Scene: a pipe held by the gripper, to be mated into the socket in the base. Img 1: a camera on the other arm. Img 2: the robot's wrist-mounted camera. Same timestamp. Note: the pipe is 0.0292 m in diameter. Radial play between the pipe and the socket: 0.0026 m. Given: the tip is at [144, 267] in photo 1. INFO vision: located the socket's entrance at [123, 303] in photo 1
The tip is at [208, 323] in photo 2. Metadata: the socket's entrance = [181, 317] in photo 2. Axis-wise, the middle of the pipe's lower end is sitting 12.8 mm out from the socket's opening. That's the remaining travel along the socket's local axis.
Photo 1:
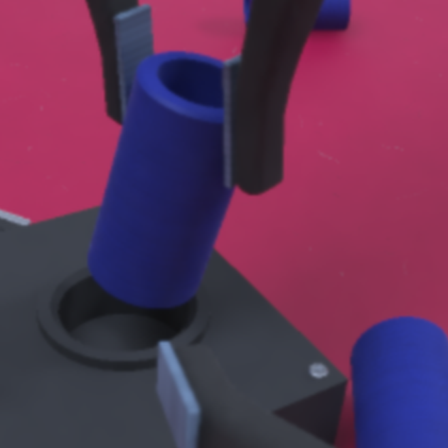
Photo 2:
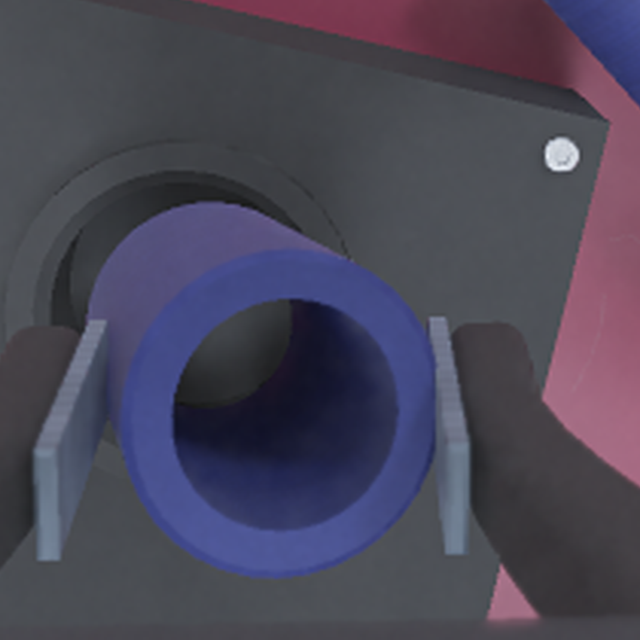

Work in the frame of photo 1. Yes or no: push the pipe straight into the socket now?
No. Swing the pipe's rear end 13 deg left and 5 deg to the far side, pivoting on its tip. Move the pipe 5.0 mm left. Then push it straight in.
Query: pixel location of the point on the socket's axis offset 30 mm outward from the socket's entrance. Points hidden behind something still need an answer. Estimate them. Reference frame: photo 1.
[124, 206]
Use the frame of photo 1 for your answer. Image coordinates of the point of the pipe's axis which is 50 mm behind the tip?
[196, 100]
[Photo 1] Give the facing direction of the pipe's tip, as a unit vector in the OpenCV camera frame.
[-0.18, 0.80, 0.57]
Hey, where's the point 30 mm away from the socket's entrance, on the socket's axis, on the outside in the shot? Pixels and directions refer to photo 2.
[155, 390]
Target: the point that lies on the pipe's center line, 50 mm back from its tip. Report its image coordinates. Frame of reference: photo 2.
[278, 404]
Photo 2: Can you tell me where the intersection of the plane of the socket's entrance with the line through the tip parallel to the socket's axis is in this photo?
[216, 295]
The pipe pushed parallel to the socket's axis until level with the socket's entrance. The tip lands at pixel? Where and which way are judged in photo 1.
[143, 307]
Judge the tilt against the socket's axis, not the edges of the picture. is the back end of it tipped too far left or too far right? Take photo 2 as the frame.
right
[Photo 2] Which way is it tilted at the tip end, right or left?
left
